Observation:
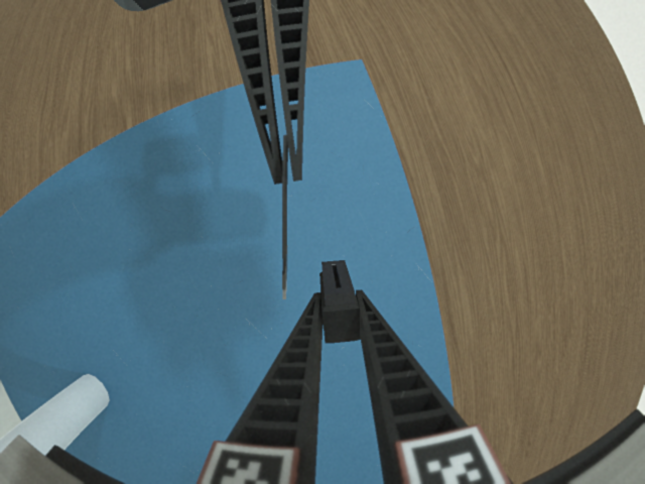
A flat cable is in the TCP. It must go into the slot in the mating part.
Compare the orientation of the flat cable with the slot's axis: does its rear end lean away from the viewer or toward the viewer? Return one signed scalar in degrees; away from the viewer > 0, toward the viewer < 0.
-6.4
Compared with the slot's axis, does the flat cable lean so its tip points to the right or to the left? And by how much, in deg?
Left, 6.6°
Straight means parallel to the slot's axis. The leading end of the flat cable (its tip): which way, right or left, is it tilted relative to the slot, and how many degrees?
Left, 6.6°
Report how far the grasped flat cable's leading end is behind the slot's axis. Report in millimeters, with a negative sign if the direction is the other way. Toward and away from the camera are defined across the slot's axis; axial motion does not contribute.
-13
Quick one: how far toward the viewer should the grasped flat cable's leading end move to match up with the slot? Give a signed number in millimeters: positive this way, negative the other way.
-13
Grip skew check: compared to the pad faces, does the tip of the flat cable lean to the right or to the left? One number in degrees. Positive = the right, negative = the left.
-9.8
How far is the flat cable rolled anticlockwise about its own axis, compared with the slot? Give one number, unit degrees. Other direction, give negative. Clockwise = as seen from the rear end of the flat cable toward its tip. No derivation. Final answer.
3.0
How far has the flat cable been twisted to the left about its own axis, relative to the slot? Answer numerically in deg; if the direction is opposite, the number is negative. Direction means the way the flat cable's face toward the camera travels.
-3.0
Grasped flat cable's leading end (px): [285, 281]
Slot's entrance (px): [336, 274]
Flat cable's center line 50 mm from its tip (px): [286, 148]
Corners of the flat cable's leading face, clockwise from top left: [285, 266], [287, 266], [286, 299], [282, 299]
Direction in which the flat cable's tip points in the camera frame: [-0.05, 0.93, 0.38]
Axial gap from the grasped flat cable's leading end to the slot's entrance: 5 mm
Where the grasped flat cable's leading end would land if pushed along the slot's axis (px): [287, 292]
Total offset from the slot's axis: 25 mm
